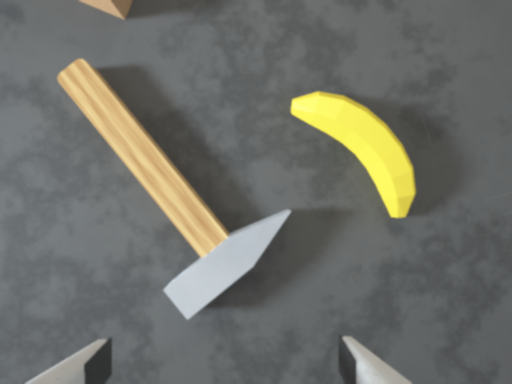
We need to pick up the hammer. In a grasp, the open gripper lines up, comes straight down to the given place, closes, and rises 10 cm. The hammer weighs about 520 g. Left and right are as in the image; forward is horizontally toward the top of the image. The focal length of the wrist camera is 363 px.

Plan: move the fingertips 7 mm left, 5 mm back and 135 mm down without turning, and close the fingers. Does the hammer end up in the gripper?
No
